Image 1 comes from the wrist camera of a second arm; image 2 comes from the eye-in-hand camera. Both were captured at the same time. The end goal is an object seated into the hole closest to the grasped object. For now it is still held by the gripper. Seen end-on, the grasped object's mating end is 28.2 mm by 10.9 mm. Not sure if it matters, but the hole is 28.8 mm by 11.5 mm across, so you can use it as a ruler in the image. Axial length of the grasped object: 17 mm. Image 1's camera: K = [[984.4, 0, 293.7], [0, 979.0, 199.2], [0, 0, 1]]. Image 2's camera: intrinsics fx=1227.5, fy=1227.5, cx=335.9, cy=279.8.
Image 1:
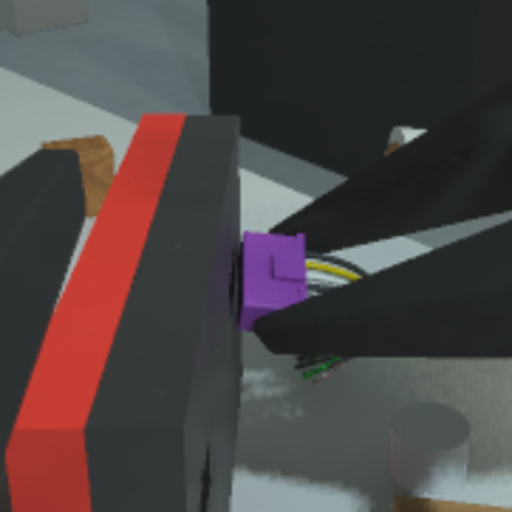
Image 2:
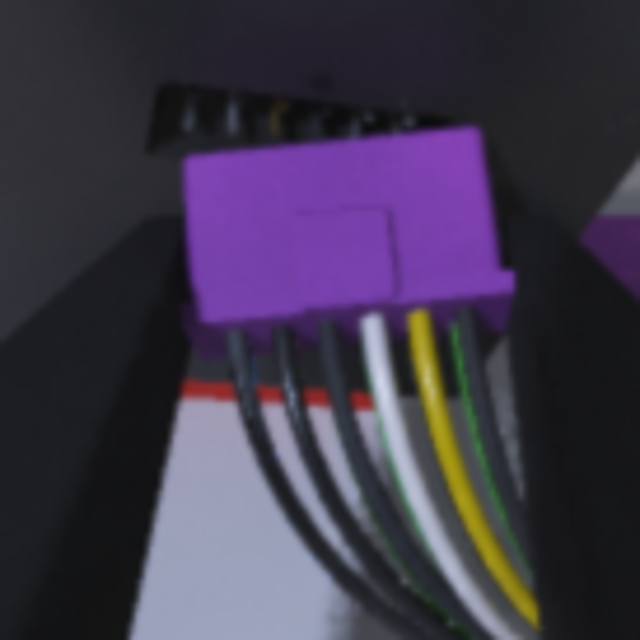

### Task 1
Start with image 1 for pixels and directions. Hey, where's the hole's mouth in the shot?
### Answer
(233, 280)
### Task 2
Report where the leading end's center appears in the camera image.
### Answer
(240, 279)
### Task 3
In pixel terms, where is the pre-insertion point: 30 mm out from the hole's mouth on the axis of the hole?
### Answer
(346, 281)
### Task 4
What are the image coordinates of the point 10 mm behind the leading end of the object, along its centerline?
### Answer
(276, 283)
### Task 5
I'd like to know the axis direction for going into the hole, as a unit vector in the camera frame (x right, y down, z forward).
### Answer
[-1.00, -0.01, 0.00]
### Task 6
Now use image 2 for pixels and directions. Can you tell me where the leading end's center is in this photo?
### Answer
(333, 165)
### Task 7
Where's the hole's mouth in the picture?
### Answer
(300, 137)
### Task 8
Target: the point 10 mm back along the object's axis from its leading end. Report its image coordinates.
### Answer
(343, 260)
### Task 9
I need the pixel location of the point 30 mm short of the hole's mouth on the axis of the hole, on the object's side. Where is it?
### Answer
(310, 422)
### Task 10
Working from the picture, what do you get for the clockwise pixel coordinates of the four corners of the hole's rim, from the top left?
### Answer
(158, 80), (460, 118), (424, 187), (143, 156)
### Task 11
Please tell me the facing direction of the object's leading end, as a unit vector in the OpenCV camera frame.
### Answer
[-0.09, -0.93, 0.35]
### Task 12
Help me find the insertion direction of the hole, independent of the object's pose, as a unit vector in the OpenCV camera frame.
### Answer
[-0.04, -0.86, 0.52]
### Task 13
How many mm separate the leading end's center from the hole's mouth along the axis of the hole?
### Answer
1.6 mm
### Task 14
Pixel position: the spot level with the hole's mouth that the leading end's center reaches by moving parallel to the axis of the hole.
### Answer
(333, 151)
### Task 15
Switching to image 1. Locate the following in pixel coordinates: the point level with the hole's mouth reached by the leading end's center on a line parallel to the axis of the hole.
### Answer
(234, 279)
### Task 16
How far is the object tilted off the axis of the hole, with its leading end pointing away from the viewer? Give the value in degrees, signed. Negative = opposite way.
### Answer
-9
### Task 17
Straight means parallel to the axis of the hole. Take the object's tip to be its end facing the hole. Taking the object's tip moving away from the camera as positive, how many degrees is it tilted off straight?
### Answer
-9°
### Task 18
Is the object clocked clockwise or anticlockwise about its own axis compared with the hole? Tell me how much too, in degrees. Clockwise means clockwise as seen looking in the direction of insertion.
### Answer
17 degrees anticlockwise
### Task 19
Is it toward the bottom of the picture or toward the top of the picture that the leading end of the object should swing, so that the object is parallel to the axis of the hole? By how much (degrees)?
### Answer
6 degrees down
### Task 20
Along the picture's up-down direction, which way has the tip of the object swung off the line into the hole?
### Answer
Upward
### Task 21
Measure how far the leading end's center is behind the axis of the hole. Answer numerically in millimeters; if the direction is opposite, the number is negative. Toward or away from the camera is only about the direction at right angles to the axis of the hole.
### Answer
+4.0
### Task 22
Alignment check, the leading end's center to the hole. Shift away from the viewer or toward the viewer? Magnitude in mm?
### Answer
4.0 mm toward
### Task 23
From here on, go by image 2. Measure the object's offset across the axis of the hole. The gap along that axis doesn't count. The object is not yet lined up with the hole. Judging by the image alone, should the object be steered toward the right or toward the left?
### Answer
Toward the left
